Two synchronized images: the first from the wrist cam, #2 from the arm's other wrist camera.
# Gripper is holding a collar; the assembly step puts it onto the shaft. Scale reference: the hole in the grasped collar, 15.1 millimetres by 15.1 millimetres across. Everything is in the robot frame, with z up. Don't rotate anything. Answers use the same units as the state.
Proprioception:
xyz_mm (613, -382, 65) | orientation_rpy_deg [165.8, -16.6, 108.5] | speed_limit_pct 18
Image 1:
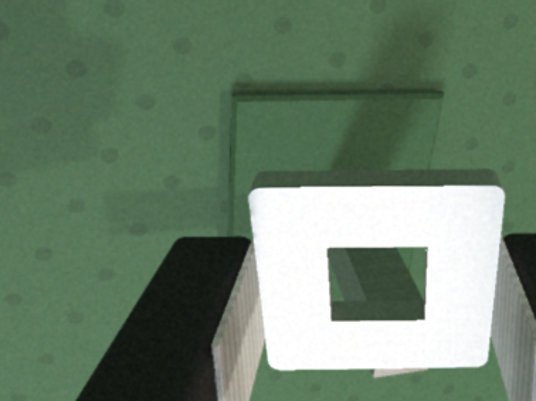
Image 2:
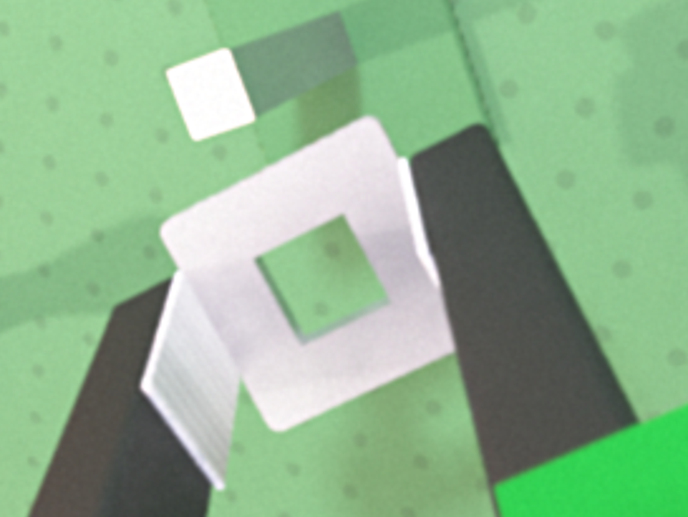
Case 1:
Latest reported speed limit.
18%
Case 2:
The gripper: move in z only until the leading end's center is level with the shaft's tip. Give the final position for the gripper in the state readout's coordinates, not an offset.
(613, -382, 57)
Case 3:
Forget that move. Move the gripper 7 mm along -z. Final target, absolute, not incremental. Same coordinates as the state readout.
(613, -382, 58)
